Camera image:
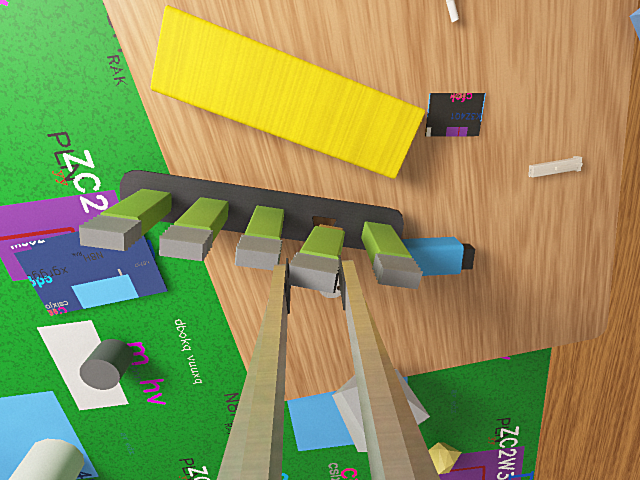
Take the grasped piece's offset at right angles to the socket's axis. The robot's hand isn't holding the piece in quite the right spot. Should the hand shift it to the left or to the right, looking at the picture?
It should shift it to the left.

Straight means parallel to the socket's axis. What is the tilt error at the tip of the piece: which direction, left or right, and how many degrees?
Right, 9°

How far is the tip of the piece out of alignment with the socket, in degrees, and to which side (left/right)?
9 degrees, right

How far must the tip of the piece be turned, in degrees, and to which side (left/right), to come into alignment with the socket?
9 degrees, left

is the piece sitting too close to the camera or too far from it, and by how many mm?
too far from the camera, 2 mm

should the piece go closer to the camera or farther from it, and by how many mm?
closer to the camera, 2 mm

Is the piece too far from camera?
Yes

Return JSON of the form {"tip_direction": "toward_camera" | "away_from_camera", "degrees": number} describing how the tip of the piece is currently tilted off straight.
{"tip_direction": "away_from_camera", "degrees": 8}
